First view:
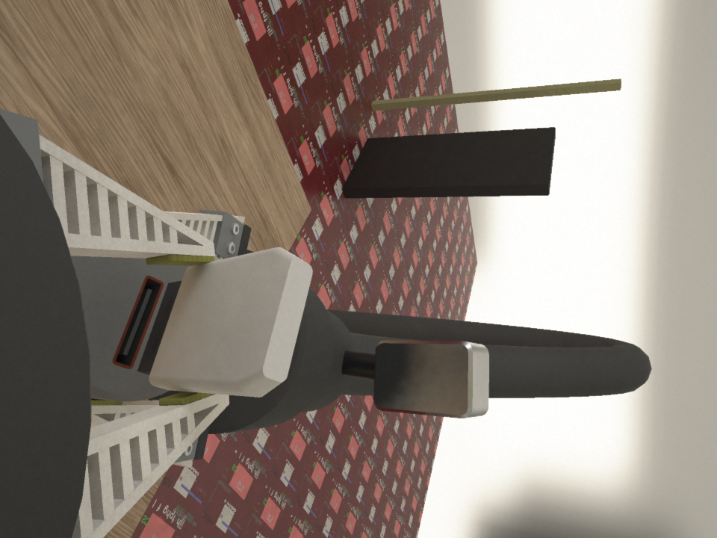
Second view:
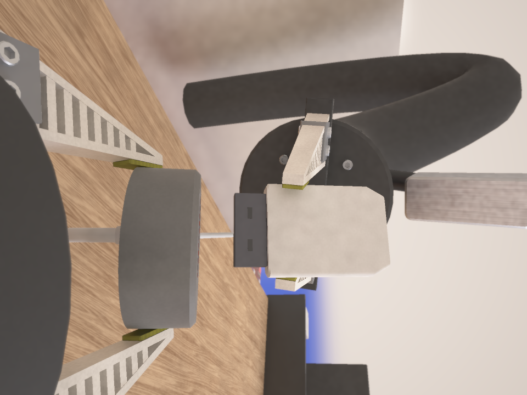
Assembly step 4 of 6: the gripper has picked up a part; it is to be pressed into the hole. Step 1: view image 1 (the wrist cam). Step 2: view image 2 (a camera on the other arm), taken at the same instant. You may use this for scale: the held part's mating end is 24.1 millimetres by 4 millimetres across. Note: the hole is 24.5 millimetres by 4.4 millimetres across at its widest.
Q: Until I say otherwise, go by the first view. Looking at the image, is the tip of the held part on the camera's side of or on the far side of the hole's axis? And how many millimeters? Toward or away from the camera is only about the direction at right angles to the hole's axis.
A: Camera's side, 0.2 mm
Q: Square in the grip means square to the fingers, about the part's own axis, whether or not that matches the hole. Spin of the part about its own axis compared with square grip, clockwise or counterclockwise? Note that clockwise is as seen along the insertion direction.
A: Clockwise
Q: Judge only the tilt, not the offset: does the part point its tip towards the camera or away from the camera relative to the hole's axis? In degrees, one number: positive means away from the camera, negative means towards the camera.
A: 1.0
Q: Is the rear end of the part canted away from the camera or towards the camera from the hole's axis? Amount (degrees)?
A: Towards, 1.0 deg
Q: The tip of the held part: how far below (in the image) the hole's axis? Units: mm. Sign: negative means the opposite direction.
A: 2.4
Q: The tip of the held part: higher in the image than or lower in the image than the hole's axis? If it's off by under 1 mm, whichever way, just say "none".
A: Lower
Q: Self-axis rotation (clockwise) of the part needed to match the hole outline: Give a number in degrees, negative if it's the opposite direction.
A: 1.4
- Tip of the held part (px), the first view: (159, 328)
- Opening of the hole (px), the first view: (139, 321)
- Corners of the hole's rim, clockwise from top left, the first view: (147, 277), (161, 284), (130, 366), (114, 361)
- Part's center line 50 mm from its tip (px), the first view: (281, 318)
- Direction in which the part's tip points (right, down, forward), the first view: [-0.74, 0.11, 0.67]
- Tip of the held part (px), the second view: (233, 229)
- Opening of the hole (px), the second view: (198, 236)
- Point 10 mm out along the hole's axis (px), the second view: (229, 237)
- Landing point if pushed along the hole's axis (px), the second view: (199, 229)
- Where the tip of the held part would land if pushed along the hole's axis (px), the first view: (139, 330)
